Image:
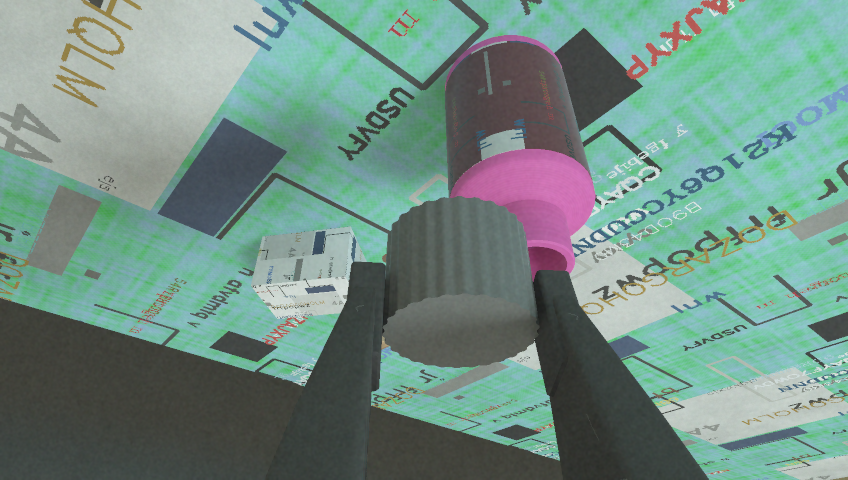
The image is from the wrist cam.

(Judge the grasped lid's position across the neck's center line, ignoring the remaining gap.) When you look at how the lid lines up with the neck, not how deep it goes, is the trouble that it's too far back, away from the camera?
No
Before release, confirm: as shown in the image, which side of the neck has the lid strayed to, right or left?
Left
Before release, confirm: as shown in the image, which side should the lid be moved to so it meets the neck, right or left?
Right
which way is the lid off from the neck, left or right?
left
